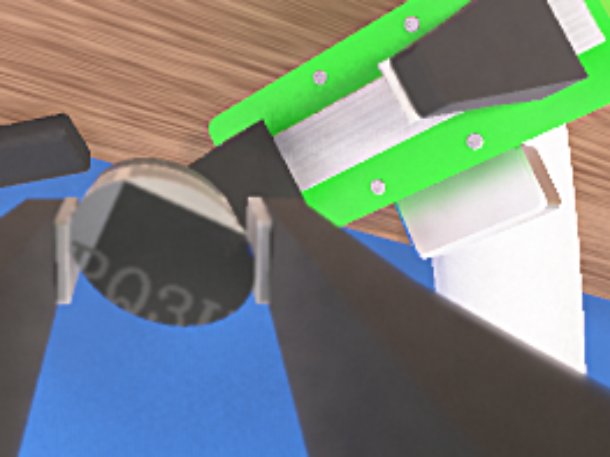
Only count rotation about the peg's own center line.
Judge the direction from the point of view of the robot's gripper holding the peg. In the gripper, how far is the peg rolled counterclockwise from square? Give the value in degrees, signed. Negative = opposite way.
-24.5
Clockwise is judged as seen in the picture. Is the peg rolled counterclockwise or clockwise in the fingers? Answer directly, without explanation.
clockwise
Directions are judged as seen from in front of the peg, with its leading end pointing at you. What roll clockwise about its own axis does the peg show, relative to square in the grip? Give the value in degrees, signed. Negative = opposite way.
-24.5
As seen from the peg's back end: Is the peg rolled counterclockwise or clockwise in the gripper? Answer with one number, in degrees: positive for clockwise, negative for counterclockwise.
24.5
